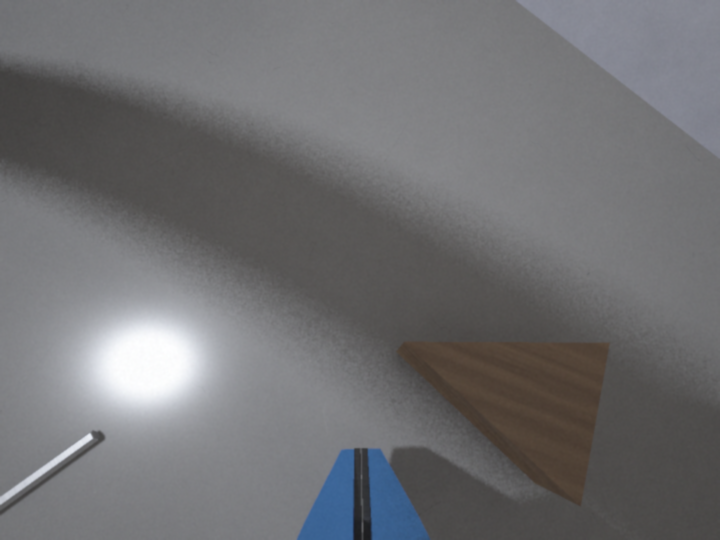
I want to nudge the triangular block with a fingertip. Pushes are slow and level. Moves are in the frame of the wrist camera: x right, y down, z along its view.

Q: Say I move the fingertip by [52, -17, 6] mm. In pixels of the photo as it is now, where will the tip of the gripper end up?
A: [502, 404]

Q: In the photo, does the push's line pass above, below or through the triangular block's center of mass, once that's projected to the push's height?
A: Through it

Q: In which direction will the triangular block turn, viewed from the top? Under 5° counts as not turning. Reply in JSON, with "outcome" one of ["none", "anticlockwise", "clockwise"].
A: {"outcome": "none"}
